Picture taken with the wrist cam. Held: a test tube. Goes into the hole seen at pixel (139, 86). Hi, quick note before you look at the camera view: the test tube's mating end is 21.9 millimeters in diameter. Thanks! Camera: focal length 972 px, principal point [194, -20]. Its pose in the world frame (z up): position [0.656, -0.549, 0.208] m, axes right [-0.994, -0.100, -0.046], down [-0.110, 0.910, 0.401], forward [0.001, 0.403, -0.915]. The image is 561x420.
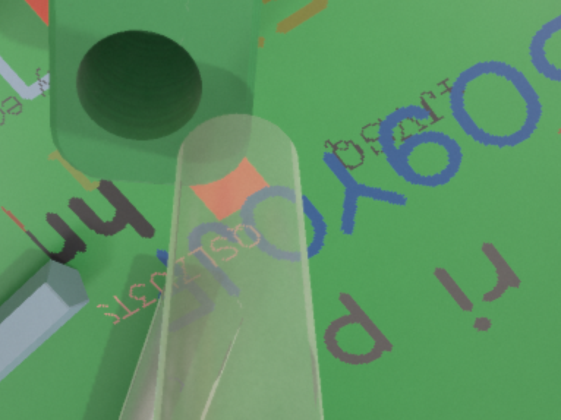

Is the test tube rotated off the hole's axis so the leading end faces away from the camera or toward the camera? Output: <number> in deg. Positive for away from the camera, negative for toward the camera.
-1
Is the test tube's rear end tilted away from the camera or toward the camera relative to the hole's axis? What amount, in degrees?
away, 1°
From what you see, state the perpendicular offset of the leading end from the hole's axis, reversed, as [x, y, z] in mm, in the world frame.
[19.7, -6.1, 0.0]
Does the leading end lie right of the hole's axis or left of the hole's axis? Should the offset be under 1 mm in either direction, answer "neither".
right
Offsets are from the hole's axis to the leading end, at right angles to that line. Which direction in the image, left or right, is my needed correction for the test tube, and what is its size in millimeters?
Left, 19.7 mm
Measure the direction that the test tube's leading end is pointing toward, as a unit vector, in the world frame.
[0.01, -0.02, -1.00]
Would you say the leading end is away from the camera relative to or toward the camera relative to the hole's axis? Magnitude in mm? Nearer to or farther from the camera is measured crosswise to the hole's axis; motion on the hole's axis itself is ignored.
away, 6.3 mm
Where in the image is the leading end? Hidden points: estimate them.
[237, 161]
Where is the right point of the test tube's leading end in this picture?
[291, 167]
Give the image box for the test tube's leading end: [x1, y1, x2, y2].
[183, 116, 291, 205]
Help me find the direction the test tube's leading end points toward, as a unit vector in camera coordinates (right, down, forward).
[0.04, -0.42, 0.91]
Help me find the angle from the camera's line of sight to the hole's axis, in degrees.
30°
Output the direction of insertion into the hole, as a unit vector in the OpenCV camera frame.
[0.05, -0.40, 0.92]
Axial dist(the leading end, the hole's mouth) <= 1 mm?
no
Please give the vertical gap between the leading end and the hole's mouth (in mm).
12.5 mm
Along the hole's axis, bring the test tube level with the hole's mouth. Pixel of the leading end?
[238, 125]
